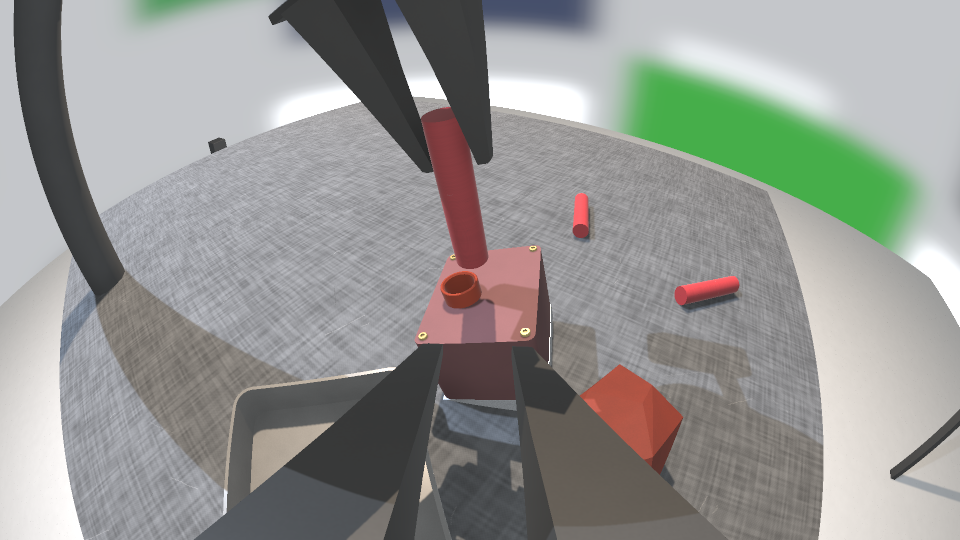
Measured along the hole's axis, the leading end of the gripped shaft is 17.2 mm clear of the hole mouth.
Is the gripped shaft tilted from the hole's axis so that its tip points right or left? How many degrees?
Left, 3°
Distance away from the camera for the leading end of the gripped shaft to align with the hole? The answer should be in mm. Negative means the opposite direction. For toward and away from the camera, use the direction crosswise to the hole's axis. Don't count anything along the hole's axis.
4.5
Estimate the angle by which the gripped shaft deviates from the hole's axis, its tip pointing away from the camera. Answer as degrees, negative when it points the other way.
11
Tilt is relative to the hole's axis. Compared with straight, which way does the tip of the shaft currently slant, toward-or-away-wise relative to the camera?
Away from the camera
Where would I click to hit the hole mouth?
(458, 282)
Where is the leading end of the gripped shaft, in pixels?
(472, 257)
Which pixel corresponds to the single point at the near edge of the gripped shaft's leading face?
(476, 268)
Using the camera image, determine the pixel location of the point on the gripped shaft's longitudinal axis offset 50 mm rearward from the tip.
(457, 185)
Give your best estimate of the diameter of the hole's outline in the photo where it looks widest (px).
31 px
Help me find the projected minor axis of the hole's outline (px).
18 px
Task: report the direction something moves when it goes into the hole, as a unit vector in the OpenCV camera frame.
[0.24, 0.79, 0.56]
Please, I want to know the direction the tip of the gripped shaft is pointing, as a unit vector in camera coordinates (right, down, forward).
[0.14, 0.70, 0.70]
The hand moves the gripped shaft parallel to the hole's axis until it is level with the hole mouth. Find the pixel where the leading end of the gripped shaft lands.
(479, 280)
